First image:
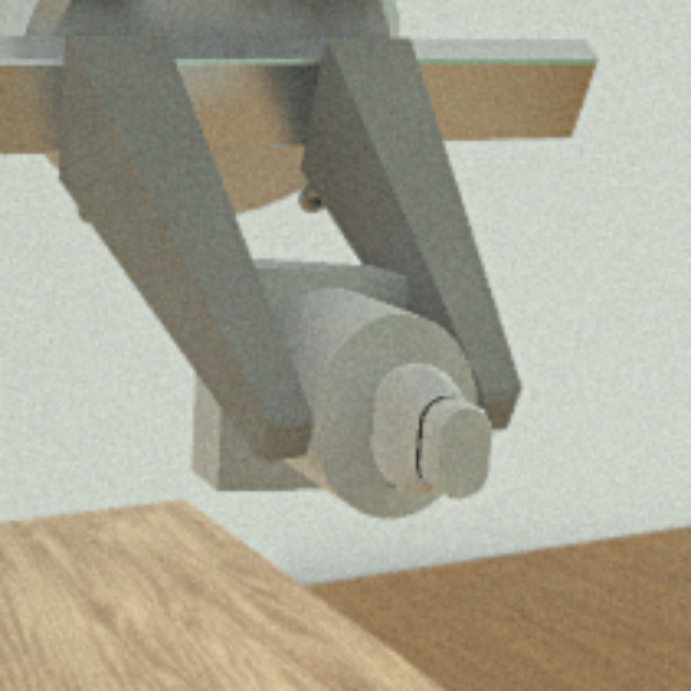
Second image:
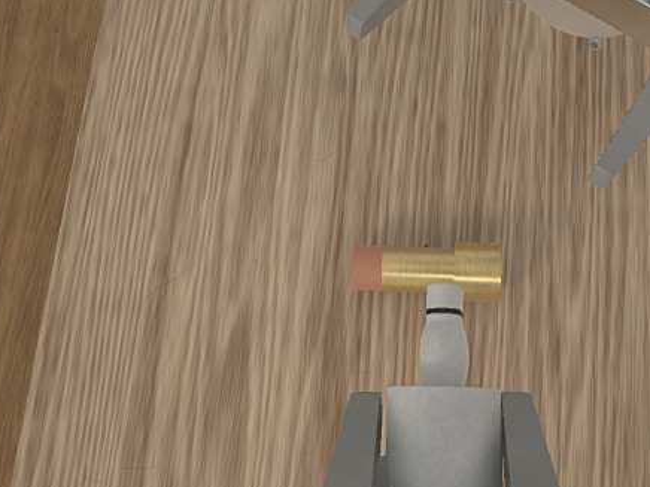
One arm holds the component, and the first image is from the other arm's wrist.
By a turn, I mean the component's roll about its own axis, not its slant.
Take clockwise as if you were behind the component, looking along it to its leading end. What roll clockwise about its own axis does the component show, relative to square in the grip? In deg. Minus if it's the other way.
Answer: -7
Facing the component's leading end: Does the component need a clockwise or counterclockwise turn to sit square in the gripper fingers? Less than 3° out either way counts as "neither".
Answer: counterclockwise
